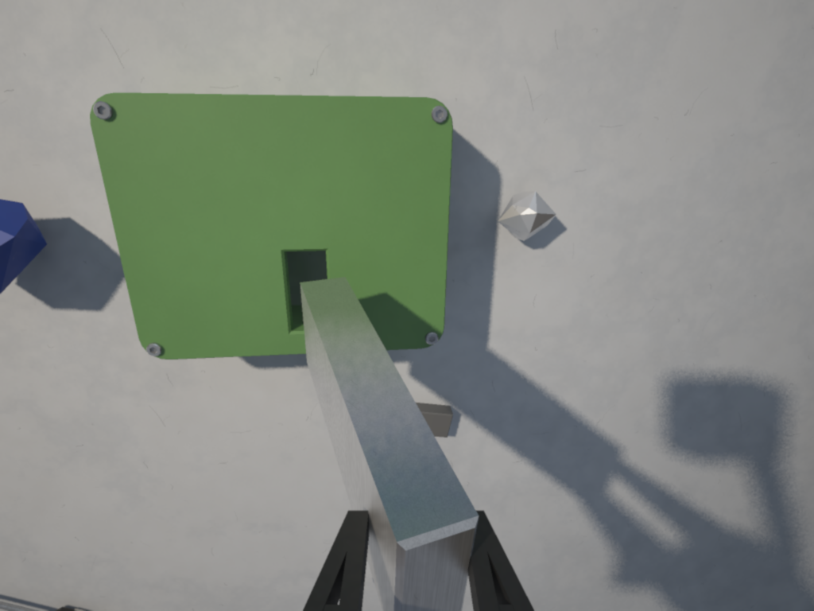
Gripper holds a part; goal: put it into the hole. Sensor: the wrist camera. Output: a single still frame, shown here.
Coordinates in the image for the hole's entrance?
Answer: (307, 292)
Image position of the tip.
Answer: (324, 319)
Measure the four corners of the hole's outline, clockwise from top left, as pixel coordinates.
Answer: (283, 252), (325, 251), (330, 330), (291, 332)
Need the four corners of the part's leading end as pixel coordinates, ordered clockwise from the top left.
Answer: (303, 283), (341, 278), (343, 351), (309, 357)
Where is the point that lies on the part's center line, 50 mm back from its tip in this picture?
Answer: (362, 410)
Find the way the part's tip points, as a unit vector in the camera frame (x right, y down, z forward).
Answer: [-0.35, -0.48, 0.80]
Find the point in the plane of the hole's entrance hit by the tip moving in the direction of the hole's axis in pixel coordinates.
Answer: (327, 300)
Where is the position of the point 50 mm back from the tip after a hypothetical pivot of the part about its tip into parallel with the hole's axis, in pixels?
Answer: (315, 395)
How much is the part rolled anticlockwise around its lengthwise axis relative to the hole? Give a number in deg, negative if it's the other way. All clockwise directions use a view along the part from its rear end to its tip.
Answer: 0
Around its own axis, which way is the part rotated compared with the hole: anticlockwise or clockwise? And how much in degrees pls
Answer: 0°
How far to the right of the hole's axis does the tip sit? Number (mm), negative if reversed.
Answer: 7.9
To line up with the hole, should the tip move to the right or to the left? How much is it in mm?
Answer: left, 7.9 mm
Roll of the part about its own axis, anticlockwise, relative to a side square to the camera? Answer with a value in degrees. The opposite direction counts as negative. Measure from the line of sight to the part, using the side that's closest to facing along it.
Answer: -16
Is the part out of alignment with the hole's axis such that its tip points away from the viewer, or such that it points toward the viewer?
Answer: toward
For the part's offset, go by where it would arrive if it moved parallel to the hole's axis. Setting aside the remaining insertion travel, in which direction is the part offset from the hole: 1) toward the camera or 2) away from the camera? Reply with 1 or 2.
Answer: 2
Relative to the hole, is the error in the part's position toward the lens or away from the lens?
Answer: Away from the lens
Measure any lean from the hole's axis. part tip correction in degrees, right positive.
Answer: 16
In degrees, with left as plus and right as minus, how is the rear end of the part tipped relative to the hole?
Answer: -16°
